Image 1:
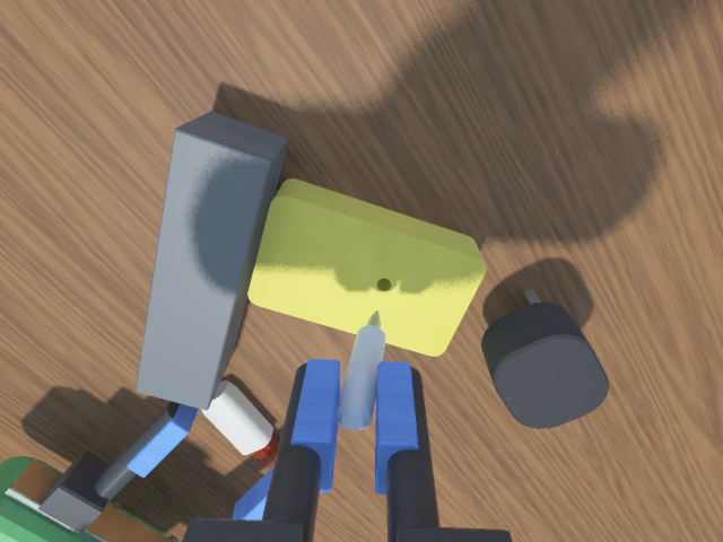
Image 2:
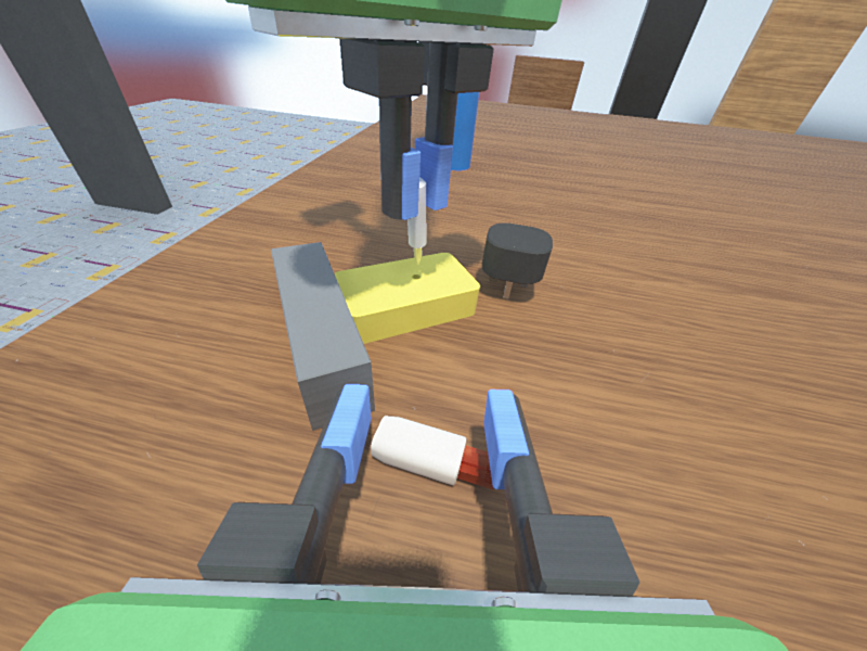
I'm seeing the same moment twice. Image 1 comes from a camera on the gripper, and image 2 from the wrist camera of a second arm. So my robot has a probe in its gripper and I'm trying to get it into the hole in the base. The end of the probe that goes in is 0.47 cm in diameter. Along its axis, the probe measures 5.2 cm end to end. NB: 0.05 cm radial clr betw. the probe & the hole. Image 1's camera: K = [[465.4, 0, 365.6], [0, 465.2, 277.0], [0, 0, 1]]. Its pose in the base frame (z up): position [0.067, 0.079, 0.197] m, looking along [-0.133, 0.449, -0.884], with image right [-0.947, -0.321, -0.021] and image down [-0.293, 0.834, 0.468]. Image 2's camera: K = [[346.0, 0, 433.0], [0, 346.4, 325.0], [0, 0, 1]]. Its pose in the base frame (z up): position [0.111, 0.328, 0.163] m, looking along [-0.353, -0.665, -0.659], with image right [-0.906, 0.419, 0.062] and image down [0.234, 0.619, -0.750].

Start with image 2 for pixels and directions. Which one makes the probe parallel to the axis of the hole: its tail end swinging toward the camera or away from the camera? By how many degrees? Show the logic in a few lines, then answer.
If it were straight, the probe would be seen about 59° from end-on
It's seen about 51° from end-on
Its tail end leans 59 - 51 = 8° toward the camera, so its tip points away from the camera
So: away, 8°
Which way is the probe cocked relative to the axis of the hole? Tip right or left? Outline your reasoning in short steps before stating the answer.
Tip at (418, 264)
30 mm back along its center line: (416, 220)
If it were straight, that would be at (420, 216)
The difference has a component of 3.0 px left
At about 1.85 px/mm, that's 3.0 / 1.85 = 1.6 mm
Its tail end leans asin(1.6 / 30) = 3° that way, so its tip points right
So: right
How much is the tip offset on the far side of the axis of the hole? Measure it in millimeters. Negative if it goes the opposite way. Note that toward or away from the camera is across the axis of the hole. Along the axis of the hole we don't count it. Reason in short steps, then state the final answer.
Image 2: tip at (418, 264), hole at (416, 276)
Image 1: tip at (377, 310), hole at (384, 285)
Let g be the gap along the axis, d the offset away from image 2's camera, and s the offset to the right in image 2
s ≈ 0.8 mm
In image 2 it looks 7.3 mm out along the axis: 0.83 g + 0.55 d = 7.3
In image 1 it looks 9.2 mm out along the axis: 0.48 g - 0.62 d + 0.62 s = 9.2
Solving: g = 12.0 mm, d = -4.8 mm
So: -4.8
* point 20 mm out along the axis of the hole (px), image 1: (384, 313)
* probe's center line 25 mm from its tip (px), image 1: (367, 355)
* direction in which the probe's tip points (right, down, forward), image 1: [0.15, -0.51, 0.85]
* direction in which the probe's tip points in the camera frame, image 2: [-0.01, 0.66, 0.75]
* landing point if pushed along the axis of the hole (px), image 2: (417, 281)
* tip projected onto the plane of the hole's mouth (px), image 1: (377, 294)
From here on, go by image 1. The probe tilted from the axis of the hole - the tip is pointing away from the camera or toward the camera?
toward
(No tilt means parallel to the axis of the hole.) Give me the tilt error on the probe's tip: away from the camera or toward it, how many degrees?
Toward the camera, 3°
